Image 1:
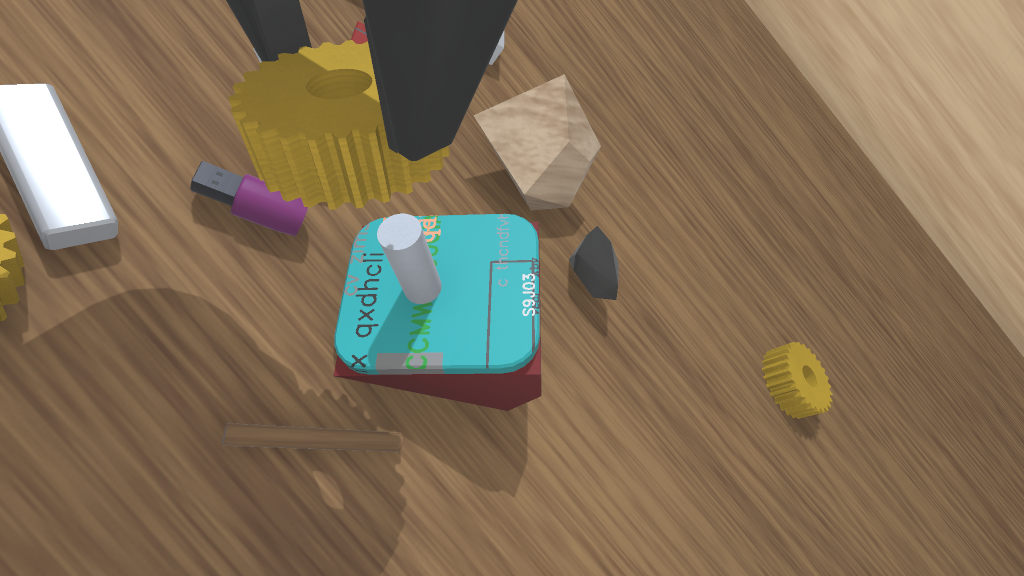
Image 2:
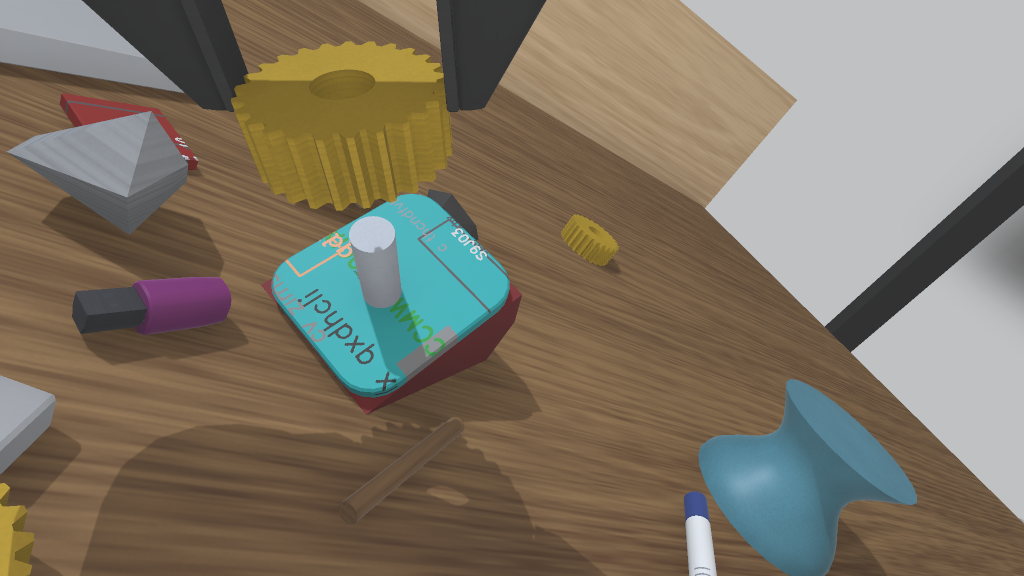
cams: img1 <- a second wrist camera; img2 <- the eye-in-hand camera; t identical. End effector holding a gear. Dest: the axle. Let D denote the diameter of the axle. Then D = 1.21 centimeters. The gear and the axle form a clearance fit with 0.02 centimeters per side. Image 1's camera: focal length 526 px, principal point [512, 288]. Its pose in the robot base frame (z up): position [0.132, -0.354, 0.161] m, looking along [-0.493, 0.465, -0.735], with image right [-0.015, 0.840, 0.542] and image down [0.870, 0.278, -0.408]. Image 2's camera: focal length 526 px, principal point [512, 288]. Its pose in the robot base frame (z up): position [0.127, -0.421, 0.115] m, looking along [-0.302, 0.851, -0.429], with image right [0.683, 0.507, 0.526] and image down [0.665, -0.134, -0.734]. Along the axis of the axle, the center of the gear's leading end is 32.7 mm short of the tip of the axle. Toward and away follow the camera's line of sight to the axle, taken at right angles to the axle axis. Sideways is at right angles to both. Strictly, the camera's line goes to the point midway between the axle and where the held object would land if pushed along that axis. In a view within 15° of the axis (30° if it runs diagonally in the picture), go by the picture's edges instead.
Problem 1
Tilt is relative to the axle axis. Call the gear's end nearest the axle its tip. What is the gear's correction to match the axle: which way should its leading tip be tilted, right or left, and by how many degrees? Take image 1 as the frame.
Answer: Right, 9 degrees
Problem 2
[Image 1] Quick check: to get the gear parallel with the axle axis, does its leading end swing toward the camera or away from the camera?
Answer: Away
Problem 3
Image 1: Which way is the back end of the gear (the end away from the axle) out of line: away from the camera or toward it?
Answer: Away from the camera
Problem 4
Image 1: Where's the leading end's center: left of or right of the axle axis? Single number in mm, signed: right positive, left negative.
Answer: -2
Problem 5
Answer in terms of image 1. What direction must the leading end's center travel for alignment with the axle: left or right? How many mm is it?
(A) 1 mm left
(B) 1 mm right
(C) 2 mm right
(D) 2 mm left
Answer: C
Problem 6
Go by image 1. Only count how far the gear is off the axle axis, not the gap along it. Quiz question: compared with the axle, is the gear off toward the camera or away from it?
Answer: Toward it
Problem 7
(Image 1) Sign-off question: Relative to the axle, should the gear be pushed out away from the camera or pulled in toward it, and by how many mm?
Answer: Out away from the camera, 1 mm
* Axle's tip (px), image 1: [399, 231]
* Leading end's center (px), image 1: [355, 150]
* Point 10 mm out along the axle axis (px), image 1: [389, 208]
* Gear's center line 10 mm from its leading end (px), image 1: [345, 106]
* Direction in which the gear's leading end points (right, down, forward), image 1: [0.00, 0.68, 0.73]
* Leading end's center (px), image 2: [358, 151]
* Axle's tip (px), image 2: [372, 233]
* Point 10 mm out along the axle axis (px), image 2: [368, 210]
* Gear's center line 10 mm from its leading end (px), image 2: [348, 107]
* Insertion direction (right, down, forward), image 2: [-0.12, 0.51, 0.85]
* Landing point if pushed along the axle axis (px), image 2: [373, 240]
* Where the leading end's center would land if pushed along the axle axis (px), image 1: [394, 237]
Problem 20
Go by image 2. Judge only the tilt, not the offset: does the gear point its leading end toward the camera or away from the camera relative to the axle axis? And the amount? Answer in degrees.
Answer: 13° toward
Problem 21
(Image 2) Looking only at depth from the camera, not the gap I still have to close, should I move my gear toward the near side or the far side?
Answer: Toward the far side.
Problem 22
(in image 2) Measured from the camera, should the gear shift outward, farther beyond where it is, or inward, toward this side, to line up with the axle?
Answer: Outward
